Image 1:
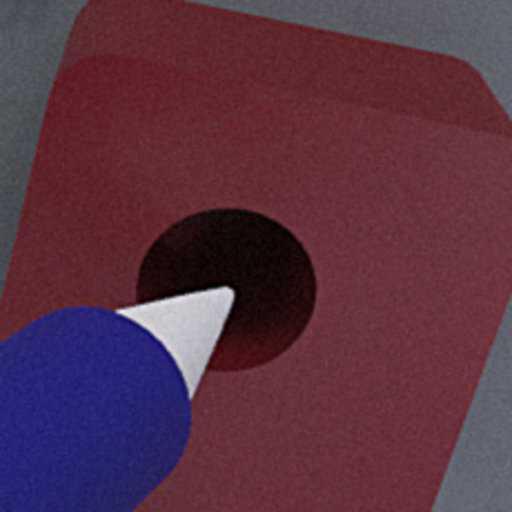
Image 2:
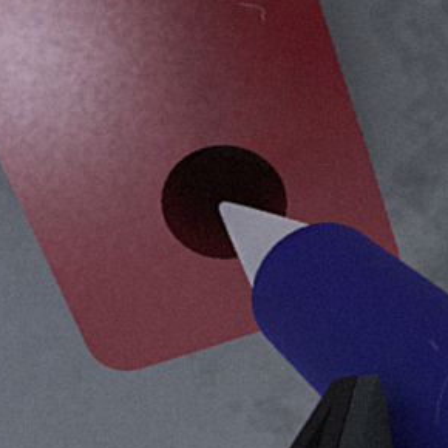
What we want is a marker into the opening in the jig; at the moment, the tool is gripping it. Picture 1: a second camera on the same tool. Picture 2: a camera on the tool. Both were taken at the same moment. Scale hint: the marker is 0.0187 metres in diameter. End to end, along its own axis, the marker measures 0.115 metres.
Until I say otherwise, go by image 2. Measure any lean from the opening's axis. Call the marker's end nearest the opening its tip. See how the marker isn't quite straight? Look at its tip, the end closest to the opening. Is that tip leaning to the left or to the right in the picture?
Left

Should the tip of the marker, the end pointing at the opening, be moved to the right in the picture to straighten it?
Yes

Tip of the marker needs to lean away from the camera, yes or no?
No

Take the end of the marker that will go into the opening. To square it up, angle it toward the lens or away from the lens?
Toward the lens
